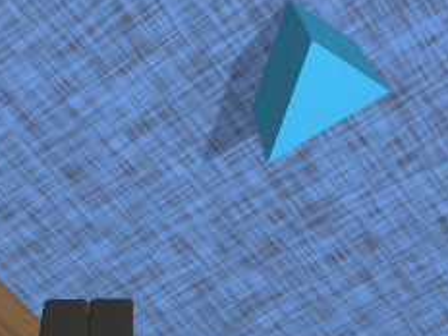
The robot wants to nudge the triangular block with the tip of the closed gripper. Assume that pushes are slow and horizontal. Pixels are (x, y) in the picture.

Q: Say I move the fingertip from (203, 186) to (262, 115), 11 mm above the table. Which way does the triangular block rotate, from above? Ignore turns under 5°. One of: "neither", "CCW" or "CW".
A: neither
